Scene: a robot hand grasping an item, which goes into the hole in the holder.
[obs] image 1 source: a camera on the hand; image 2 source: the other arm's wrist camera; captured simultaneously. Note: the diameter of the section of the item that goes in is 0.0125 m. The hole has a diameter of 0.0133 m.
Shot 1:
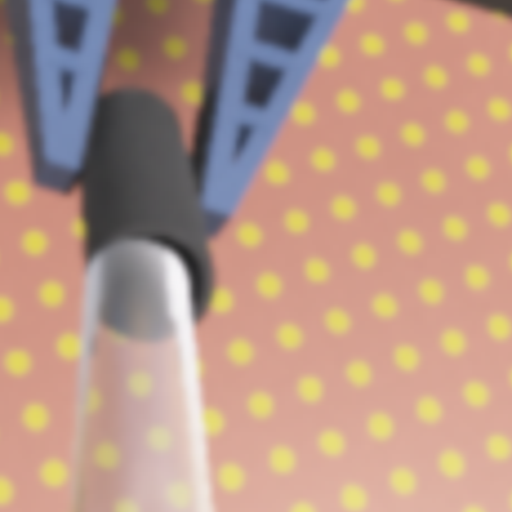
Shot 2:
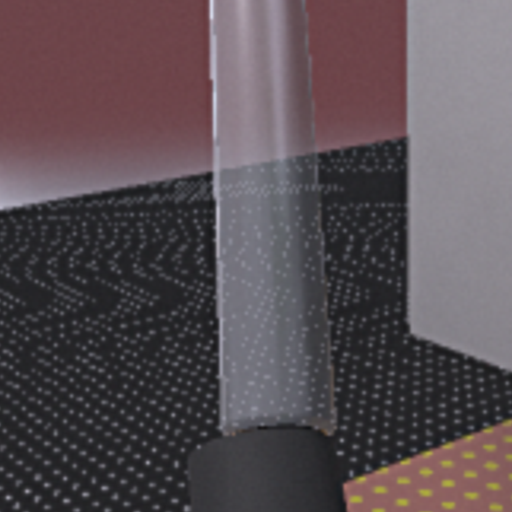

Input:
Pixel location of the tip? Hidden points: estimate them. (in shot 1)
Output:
[135, 285]

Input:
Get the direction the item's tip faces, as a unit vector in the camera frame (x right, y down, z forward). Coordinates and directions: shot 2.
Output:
[0.01, 0.89, -0.46]

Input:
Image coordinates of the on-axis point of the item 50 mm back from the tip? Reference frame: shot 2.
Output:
[260, 49]

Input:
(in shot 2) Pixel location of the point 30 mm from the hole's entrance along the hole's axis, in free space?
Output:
[230, 214]

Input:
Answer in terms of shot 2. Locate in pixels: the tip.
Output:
[279, 437]

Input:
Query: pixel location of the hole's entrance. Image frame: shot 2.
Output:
[261, 453]

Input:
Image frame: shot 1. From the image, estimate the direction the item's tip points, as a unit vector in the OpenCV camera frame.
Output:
[0.06, -0.17, 0.98]

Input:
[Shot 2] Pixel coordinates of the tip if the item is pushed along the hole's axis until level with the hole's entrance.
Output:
[281, 452]

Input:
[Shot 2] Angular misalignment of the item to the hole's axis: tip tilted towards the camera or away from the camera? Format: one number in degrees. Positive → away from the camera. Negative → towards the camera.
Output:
5

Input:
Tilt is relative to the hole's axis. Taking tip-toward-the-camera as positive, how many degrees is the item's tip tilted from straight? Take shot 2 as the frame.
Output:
-5 degrees

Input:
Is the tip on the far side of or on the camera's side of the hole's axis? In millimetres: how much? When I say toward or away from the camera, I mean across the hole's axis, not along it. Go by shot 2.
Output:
far side, 0.2 mm

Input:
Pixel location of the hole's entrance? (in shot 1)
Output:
[151, 283]

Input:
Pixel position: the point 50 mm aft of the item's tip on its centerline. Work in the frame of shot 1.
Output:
[139, 482]

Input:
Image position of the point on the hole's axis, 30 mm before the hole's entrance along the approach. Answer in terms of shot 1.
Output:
[170, 416]

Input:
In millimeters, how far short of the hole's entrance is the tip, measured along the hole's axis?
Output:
1.6 mm

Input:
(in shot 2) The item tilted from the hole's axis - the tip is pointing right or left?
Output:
left

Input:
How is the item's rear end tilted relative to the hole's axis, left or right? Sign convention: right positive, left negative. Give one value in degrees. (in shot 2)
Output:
5

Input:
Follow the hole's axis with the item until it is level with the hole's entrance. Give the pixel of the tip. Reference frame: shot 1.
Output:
[134, 279]
